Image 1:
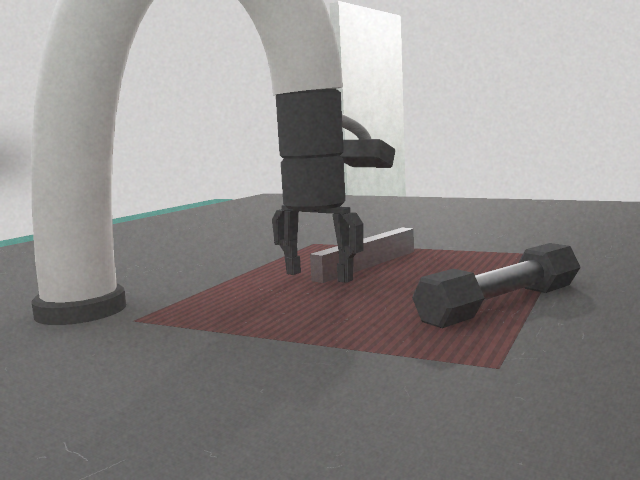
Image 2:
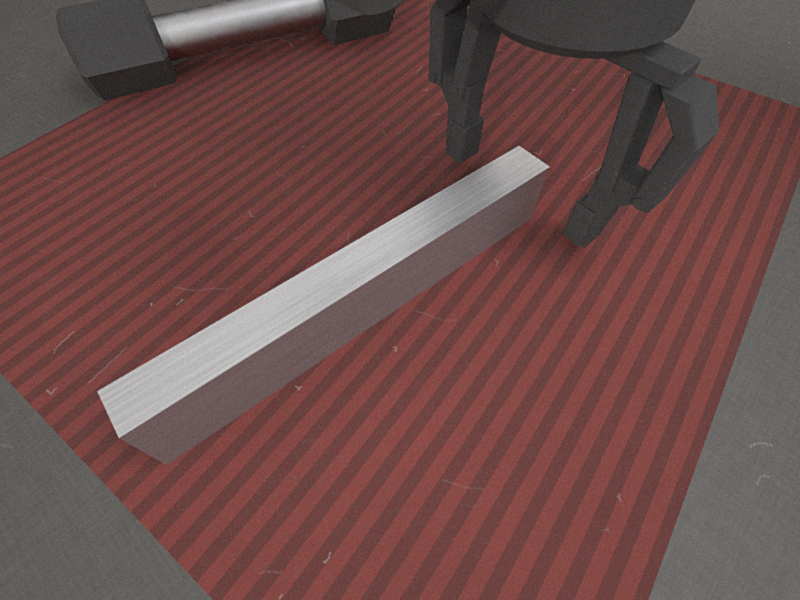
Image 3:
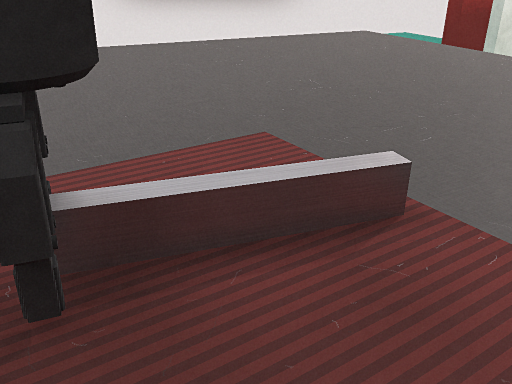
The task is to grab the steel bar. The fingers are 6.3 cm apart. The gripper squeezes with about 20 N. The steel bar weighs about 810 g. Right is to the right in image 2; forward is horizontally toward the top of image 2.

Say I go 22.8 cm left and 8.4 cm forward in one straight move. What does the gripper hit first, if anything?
The steel bar
